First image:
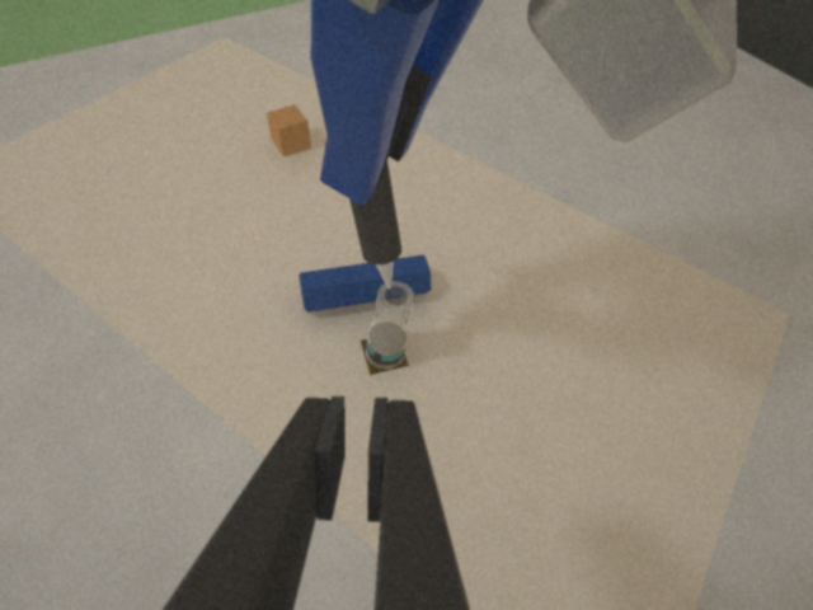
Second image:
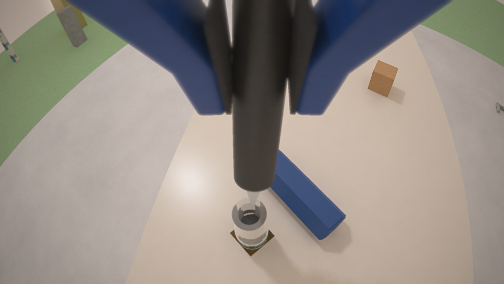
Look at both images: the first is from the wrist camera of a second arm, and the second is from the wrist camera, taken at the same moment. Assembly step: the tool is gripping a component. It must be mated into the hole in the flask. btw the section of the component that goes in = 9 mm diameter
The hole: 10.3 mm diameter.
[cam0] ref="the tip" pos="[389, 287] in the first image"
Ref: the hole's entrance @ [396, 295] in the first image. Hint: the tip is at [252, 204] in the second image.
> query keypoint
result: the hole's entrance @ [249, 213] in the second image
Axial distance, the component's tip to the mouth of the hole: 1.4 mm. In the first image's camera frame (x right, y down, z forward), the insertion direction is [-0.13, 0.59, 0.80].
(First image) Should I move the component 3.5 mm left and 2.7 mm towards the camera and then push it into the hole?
Not yet. That move goes the wrong way. Swing the component's rear end 16° right and 9° towards the camera, pivoting on its tip. Shift the component 3.5 mm right and 2.7 mm towards the camera. Then push it straight in.
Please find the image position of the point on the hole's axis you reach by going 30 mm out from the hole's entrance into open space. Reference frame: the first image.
[405, 247]
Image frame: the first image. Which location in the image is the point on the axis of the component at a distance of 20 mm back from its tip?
[381, 249]
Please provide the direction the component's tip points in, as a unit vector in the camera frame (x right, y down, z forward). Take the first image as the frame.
[0.14, 0.72, 0.68]
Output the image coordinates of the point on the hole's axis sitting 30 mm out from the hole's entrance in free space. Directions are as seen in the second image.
[245, 189]
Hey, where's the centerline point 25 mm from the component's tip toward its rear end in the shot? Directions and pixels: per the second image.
[254, 164]
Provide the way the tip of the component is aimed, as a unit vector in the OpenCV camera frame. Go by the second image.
[-0.04, 0.77, 0.64]
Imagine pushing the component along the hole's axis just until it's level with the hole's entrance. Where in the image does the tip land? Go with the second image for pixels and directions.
[252, 205]
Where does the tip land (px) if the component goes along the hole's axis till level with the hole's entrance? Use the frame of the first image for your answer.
[389, 289]
